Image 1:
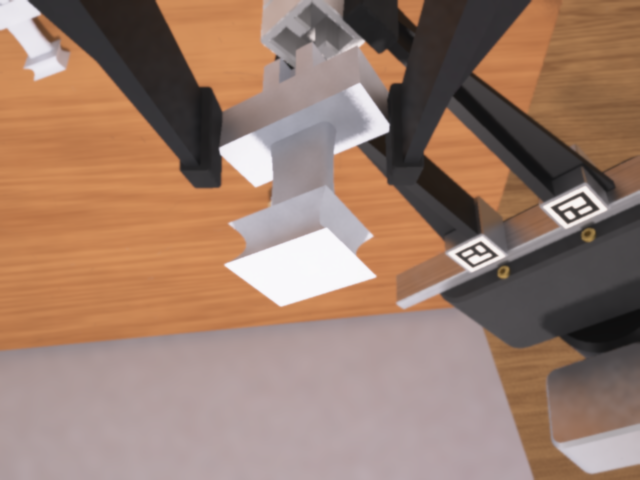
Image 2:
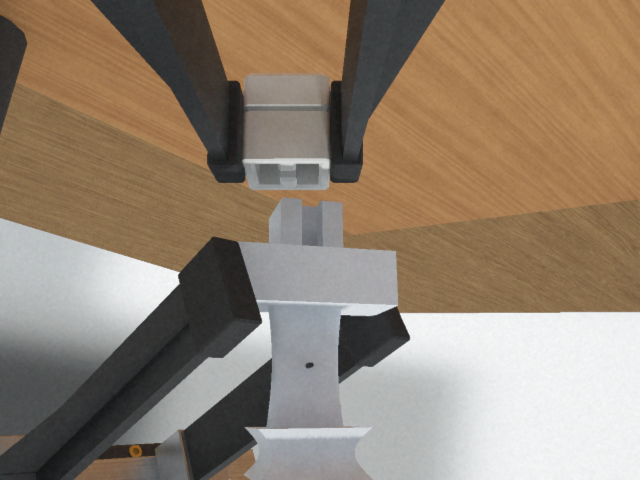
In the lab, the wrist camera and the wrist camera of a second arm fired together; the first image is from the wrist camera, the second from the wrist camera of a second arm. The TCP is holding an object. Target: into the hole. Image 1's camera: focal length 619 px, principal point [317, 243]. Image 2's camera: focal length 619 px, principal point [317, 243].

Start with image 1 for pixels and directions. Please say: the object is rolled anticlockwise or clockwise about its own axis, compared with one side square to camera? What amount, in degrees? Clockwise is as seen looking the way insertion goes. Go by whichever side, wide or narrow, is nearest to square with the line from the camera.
anticlockwise, 33°
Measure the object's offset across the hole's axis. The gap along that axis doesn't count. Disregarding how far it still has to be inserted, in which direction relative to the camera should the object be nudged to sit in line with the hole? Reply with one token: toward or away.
toward
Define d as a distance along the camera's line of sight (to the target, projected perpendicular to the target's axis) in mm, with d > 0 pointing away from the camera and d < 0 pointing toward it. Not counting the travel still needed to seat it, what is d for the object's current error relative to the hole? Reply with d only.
3
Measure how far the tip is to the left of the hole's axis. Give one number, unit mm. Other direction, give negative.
3
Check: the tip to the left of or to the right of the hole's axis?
left
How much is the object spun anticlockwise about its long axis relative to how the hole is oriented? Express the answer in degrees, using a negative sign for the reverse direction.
-15
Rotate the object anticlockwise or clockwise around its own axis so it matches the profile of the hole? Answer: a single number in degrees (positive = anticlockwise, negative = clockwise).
15
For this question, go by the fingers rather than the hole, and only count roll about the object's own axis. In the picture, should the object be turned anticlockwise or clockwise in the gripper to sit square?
clockwise
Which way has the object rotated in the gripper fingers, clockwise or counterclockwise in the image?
Counterclockwise
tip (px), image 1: [303, 72]
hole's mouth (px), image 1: [313, 40]
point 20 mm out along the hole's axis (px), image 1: [312, 90]
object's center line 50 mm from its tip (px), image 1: [302, 223]
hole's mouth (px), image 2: [287, 176]
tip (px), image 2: [304, 209]
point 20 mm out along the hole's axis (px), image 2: [287, 253]
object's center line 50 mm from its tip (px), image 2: [305, 418]
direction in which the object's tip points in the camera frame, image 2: [-0.01, -0.96, 0.26]
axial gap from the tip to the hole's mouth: 9 mm
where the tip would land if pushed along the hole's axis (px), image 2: [304, 175]
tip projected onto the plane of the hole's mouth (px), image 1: [303, 51]
